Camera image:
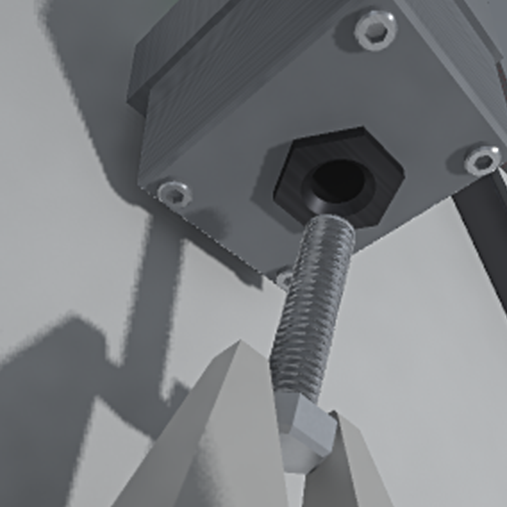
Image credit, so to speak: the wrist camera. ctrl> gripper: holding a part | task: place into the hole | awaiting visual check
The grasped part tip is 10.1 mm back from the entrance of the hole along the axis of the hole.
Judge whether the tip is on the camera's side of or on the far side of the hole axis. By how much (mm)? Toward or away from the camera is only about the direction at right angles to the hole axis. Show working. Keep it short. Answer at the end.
Tip at (330, 231), hole at (338, 189)
Gap along the axis ≈ 10.1 mm
Pushed straight in, it lands at (328, 195)
Its miss has a component of 4.4 px away from the camera
Scale that way ≈ 3.94 px/mm
Offset = 4.4 / 3.94 = 1.1 mm
=> 1.1 mm to the far side
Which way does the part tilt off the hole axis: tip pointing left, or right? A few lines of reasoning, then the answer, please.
Tip at (330, 231)
30 mm back along its center line: (298, 360)
If it were straight, that would be at (338, 360)
The difference has a component of 40.8 px left
At about 5.91 px/mm, that's 40.8 / 5.91 = 6.9 mm
Its back end leans asin(6.9 / 30) = 13° that way, so its tip points right
=> right
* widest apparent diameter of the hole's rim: 55 px
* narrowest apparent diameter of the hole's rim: 42 px
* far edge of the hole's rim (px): (339, 210)
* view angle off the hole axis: 42°
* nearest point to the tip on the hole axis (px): (341, 226)
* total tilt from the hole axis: 13°
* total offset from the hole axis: 2.3 mm
